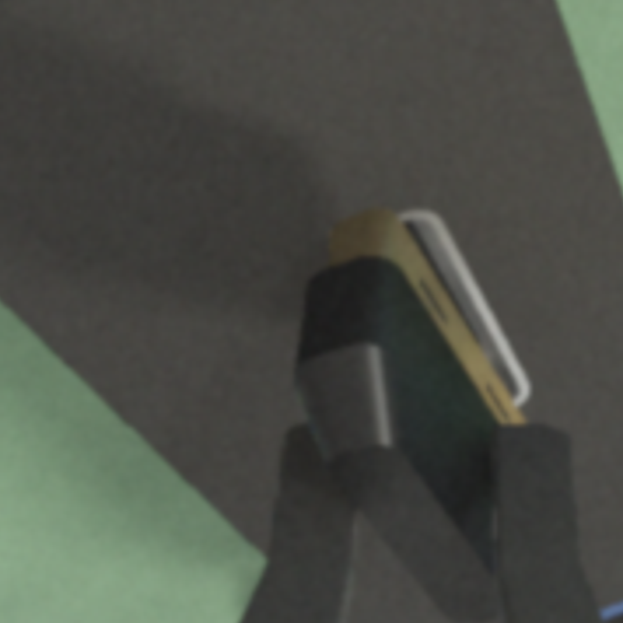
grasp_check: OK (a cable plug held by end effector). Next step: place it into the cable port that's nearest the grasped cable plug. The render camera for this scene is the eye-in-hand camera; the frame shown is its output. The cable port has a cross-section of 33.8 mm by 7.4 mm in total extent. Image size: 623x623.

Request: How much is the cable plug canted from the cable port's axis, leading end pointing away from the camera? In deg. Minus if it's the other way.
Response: +9
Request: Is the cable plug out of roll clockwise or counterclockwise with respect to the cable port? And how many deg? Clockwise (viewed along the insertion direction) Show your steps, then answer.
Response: Across its leading end, its midline runs from (406, 346) to (467, 326)
Matched to the cable port, that would run from (405, 344) to (468, 328)
So it's rolled about 5° counterclockwise
Answer: Counterclockwise, 5°
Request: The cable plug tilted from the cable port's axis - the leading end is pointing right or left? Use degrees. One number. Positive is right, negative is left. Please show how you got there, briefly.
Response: Leading end at (436, 336)
20 mm back along its center line: (428, 493)
If it were straight, that would be at (486, 502)
The difference has a component of 52.4 px left
At about 11.25 px/mm, that's 52.4 / 11.25 = 4.7 mm
Its tail end leans asin(4.7 / 20) = 14° that way, so its leading end points right
Answer: +14
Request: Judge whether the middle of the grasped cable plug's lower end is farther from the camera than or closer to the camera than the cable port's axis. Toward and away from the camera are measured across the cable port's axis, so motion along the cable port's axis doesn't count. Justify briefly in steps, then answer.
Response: Leading end at (436, 336), cable port at (448, 326)
Gap along the axis ≈ 7.8 mm
Pushed straight in, it lands at (419, 279)
Its miss has a component of 54.3 px closer to the camera
Scale that way ≈ 6.44 px/mm
Offset = 54.3 / 6.44 = 8.4 mm
Answer: Closer
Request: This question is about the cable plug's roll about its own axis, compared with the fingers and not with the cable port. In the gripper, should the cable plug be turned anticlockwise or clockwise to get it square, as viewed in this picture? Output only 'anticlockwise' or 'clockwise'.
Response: clockwise
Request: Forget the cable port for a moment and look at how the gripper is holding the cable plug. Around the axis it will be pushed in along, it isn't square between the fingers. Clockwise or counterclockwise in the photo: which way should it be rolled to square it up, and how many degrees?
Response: clockwise, 27 degrees
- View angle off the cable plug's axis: 43°
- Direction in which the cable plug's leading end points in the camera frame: [0.06, -0.78, 0.62]
